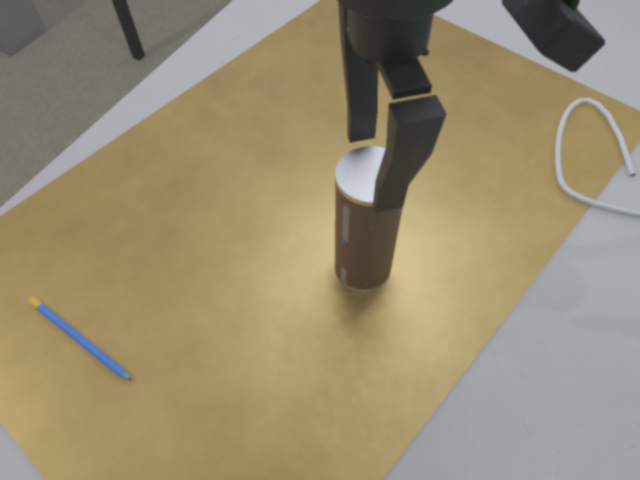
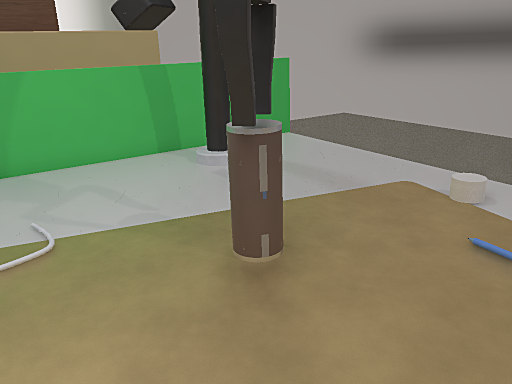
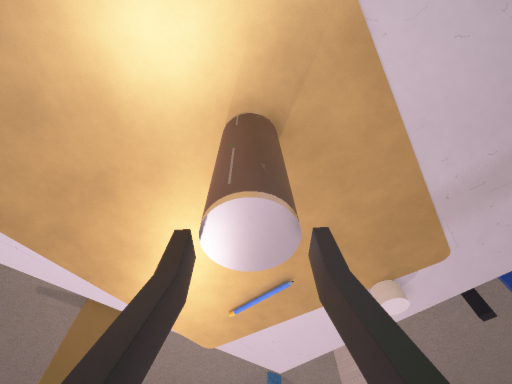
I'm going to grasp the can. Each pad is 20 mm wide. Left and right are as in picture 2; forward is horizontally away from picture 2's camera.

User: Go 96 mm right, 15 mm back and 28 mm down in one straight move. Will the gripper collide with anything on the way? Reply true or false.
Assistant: false
